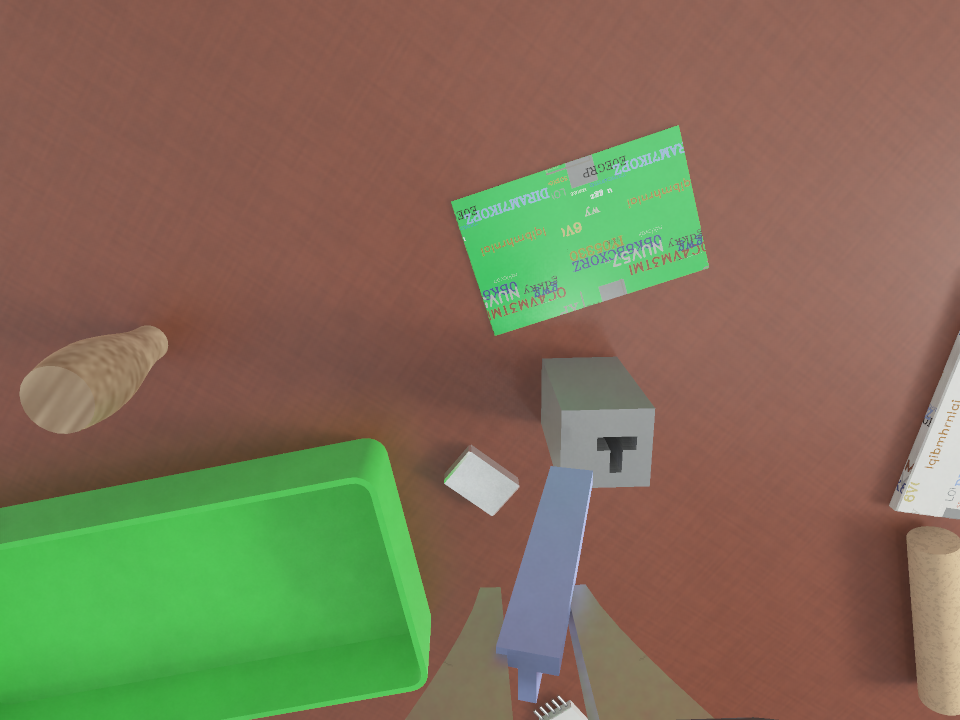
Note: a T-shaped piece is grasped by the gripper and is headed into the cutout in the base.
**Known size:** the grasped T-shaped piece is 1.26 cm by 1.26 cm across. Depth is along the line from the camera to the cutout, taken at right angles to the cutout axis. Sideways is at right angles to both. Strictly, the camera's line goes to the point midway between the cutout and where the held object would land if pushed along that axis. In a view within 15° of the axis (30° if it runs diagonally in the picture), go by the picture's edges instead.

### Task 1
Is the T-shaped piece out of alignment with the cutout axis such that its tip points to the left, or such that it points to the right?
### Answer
right
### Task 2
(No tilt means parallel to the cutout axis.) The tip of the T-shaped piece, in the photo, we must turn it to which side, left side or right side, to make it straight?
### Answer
left
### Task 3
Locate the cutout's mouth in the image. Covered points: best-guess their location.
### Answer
(616, 454)
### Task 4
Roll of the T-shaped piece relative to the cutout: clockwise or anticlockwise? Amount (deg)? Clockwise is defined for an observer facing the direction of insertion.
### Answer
0 degrees
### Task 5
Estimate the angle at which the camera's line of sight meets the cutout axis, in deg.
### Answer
30
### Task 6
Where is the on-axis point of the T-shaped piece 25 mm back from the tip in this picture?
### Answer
(559, 535)
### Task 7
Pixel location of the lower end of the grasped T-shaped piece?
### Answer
(571, 486)
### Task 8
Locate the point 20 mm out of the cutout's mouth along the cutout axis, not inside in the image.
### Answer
(631, 485)
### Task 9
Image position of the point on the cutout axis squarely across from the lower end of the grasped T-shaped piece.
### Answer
(629, 480)
